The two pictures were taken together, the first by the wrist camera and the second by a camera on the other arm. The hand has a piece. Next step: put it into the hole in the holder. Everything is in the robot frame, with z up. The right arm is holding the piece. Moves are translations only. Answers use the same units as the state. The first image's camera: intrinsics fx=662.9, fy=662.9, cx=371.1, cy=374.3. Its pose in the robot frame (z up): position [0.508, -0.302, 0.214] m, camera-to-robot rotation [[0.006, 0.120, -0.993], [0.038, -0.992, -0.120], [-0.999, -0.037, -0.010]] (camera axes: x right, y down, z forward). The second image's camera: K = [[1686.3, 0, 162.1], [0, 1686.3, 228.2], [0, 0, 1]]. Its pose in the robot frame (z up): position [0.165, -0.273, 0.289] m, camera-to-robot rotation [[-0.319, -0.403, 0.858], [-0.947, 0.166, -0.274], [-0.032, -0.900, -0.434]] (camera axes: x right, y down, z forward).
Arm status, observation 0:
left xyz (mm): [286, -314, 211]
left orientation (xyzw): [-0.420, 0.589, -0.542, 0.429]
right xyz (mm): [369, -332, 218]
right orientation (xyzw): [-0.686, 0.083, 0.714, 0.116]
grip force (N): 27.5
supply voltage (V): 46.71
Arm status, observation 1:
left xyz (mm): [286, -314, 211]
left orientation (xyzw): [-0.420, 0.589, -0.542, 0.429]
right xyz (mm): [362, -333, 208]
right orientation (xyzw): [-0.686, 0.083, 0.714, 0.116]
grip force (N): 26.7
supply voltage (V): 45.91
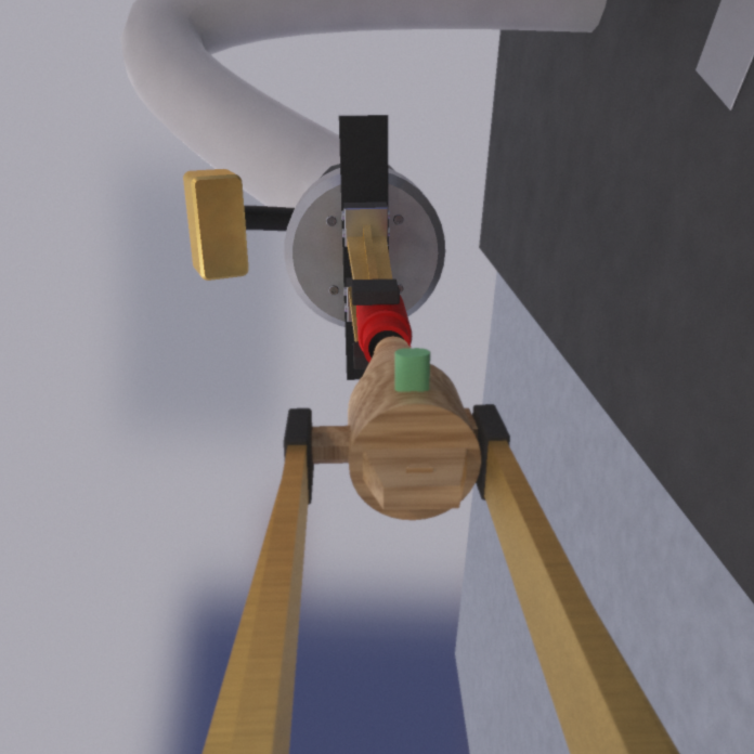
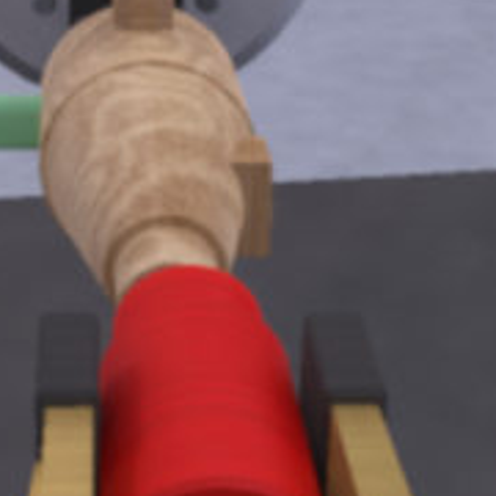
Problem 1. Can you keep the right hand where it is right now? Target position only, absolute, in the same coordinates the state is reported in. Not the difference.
[362, -333, 208]
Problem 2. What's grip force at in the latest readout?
26.7 N
